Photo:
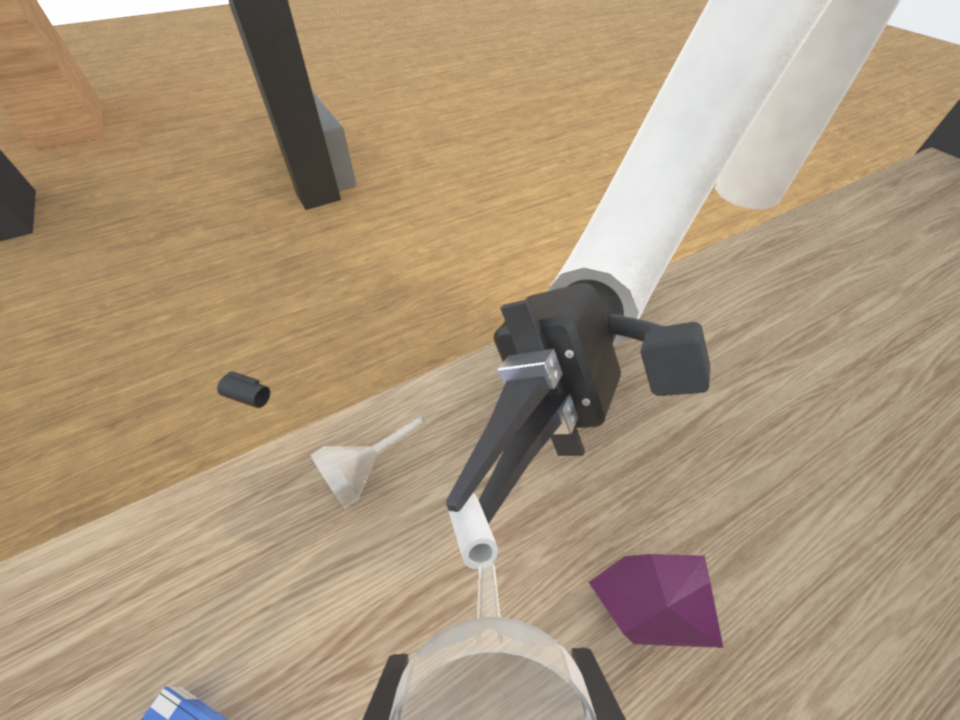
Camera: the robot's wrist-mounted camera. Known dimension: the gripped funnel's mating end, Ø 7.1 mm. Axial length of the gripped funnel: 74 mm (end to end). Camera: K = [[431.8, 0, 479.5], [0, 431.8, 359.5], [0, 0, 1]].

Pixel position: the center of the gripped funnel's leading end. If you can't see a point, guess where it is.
[487, 568]

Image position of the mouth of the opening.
[480, 553]

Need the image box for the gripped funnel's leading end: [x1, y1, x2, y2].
[479, 560, 494, 576]

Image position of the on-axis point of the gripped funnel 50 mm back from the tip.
[490, 666]

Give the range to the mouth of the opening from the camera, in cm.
18.1 cm

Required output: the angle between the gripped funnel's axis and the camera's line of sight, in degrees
25°

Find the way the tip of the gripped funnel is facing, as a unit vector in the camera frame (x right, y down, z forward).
[0.00, 0.01, 1.00]

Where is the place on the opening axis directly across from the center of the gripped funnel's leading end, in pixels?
[487, 572]

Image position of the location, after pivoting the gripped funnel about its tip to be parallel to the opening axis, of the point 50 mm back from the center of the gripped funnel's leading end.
[538, 712]

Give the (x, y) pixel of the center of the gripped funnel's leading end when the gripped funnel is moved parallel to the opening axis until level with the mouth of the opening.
[480, 549]

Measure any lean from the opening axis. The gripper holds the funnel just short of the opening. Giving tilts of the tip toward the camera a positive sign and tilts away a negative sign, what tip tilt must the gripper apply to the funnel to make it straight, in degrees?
+20°

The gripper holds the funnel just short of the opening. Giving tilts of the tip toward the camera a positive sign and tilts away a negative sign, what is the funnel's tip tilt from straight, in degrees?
-20°

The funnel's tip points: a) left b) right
b

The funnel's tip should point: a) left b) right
a

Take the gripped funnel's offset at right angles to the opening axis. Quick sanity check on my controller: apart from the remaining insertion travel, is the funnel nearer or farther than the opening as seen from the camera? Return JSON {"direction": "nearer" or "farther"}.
{"direction": "nearer"}

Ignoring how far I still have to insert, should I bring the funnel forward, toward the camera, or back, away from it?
I should bring it back.
